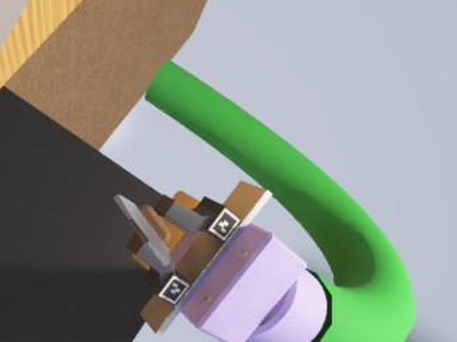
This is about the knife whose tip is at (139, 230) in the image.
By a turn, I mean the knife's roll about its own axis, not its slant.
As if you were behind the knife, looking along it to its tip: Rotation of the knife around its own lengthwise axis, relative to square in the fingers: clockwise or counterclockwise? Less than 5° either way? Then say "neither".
counterclockwise
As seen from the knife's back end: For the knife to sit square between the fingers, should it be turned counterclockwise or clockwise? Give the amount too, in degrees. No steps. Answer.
clockwise, 18°
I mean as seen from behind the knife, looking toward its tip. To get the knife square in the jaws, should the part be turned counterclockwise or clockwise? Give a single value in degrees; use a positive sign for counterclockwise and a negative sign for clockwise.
-18
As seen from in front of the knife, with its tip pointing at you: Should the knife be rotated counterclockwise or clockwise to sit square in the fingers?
counterclockwise
